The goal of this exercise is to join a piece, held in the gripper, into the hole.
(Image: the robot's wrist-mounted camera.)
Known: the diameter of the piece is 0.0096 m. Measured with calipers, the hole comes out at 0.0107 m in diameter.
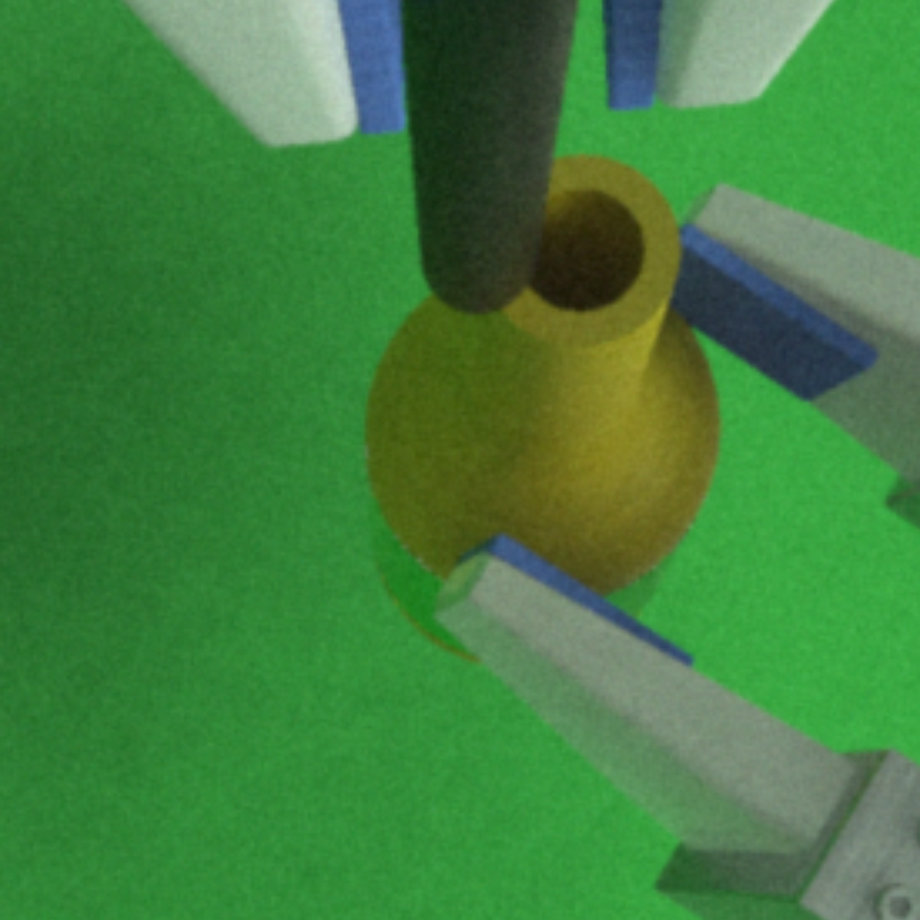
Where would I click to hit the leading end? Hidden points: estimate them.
(478, 255)
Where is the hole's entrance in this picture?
(580, 250)
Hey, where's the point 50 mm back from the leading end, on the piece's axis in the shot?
(485, 67)
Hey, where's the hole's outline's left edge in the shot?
(517, 241)
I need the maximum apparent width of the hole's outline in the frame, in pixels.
128 px
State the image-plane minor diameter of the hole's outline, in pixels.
123 px
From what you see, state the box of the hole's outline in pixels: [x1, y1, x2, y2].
[517, 189, 644, 311]
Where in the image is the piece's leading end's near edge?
(469, 314)
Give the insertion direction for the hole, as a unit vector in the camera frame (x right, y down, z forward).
[0.06, 0.08, 0.99]
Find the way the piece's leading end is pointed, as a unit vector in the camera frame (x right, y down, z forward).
[0.09, -0.08, 0.99]
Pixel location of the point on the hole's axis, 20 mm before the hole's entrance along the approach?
(603, 147)
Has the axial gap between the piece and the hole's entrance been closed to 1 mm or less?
No
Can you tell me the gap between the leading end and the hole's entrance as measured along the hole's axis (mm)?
4.9 mm
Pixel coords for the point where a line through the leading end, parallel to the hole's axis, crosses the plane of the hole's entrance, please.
(476, 277)
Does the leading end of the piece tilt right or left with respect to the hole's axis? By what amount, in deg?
0°
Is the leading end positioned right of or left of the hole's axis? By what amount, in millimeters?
Left, 8.3 mm
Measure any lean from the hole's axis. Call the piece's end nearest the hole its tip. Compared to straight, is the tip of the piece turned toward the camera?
No
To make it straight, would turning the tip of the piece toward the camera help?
Yes
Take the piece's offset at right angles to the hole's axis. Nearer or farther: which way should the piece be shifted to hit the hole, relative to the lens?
Farther
